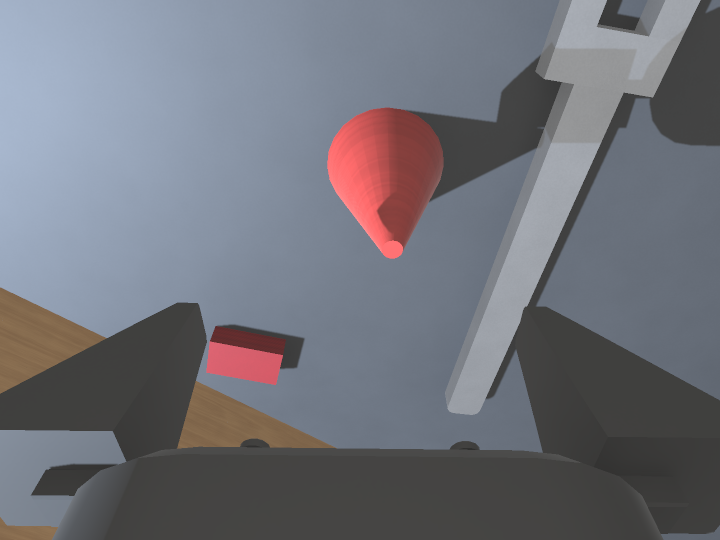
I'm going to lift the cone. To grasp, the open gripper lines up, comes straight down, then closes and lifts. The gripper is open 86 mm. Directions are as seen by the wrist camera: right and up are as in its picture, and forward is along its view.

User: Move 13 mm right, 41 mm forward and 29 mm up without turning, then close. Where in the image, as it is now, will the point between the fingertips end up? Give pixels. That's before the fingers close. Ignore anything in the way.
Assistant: (398, 228)

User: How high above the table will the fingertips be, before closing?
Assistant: 61 mm

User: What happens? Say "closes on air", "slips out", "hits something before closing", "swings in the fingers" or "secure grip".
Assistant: secure grip
